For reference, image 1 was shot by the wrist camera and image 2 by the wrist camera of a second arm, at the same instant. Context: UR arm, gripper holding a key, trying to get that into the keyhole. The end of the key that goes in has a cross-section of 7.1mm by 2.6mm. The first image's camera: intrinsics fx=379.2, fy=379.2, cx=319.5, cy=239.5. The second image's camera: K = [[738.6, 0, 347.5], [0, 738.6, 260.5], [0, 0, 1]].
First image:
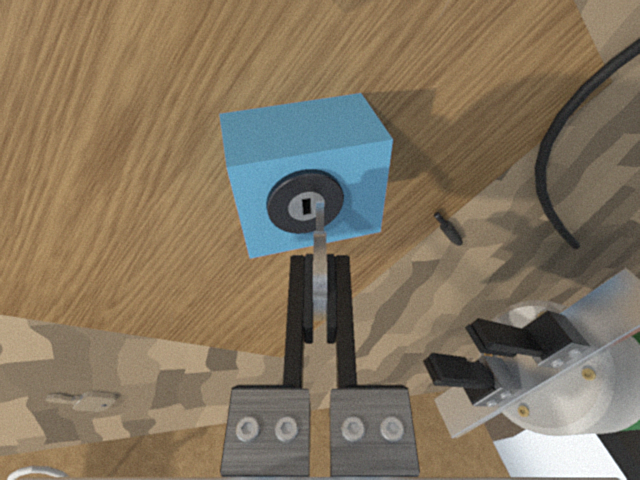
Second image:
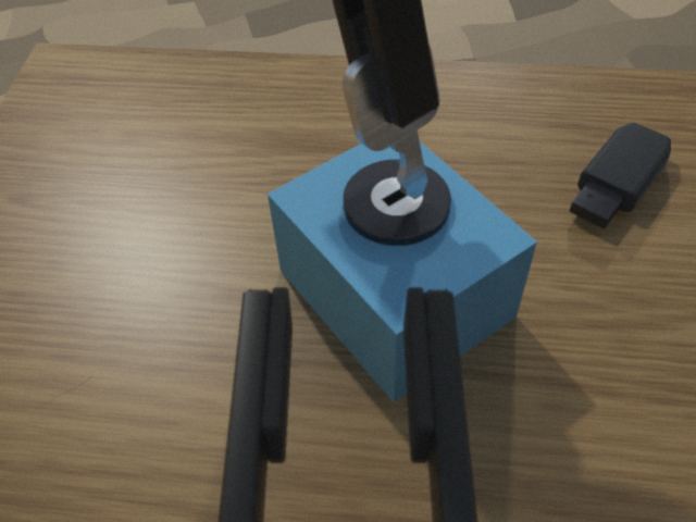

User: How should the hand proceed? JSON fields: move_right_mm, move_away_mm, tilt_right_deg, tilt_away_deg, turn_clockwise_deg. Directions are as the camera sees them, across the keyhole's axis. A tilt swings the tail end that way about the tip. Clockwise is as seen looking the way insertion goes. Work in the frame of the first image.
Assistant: {"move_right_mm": -4.7, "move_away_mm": 1.5, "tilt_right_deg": 15, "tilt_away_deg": -1, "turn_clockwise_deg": -1}
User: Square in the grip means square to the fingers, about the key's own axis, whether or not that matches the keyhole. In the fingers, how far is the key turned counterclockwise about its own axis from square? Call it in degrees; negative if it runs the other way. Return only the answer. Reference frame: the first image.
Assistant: 0
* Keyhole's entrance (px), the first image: x=306, y=206
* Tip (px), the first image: x=319, y=203
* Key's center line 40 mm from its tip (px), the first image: x=319, y=307
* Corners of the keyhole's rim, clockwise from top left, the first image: x=301, y=199, x=310, y=197, x=311, y=213, x=302, y=215
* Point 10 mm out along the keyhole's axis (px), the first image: x=313, y=226
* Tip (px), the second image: x=415, y=195
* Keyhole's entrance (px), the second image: x=396, y=196
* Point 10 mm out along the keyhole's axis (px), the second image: x=397, y=168
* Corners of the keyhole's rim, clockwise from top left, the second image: x=381, y=199, x=404, y=185, x=412, y=193, x=388, y=206
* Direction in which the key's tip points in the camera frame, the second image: [0.23, 0.71, 0.67]
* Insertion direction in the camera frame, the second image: [0.03, 0.61, 0.79]
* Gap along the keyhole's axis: 2 mm
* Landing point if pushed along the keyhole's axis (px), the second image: x=414, y=201
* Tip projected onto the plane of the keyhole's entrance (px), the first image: x=318, y=199
